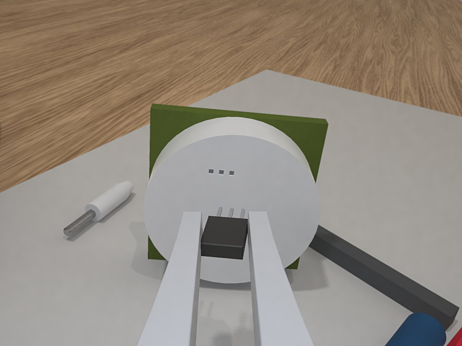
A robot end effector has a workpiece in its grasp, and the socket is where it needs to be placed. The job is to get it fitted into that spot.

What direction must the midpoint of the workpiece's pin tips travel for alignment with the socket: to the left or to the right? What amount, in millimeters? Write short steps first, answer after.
Leading end at (231, 209), socket at (221, 172)
Gap along the axis ≈ 18.4 mm
Pushed straight in, it lands at (231, 179)
Its miss has a component of 9.7 px to the right
Scale that way ≈ 2.94 px/mm
Offset = 9.7 / 2.94 = 3.3 mm
So: 3.3 mm left
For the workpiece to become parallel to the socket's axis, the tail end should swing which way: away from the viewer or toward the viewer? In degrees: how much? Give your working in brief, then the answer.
Leading end at (231, 209)
20 mm back along its center line: (222, 248)
If it were straight, that would be at (233, 249)
The difference has a component of 1.0 px toward the viewer
At about 2.99 px/mm, that's 1.0 / 2.99 = 0.3 mm
Its tail end leans asin(0.3 / 20) = 1° that way, so its leading end points away from the viewer
So: 1° away
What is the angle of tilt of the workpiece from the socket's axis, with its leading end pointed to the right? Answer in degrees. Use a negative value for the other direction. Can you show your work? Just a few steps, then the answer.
Leading end at (231, 209)
20 mm back along its center line: (222, 248)
If it were straight, that would be at (233, 249)
The difference has a component of 11.0 px to the left
At about 3.74 px/mm, that's 11.0 / 3.74 = 2.9 mm
Its tail end leans asin(2.9 / 20) = 8° that way, so its leading end points to the right
So: 8
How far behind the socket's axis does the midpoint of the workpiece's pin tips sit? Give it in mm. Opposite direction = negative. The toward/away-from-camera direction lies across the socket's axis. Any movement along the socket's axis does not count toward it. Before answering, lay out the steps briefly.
Leading end at (231, 209), socket at (221, 172)
Gap along the axis ≈ 18.4 mm
Pushed straight in, it lands at (231, 179)
Its miss has a component of 7.4 px away from the viewer
Scale that way ≈ 2.58 px/mm
Offset = 7.4 / 2.58 = 2.9 mm
So: 2.9
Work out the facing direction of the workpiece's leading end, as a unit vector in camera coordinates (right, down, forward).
[0.14, -0.46, 0.88]
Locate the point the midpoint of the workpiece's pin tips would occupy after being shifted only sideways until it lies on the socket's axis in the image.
(221, 201)
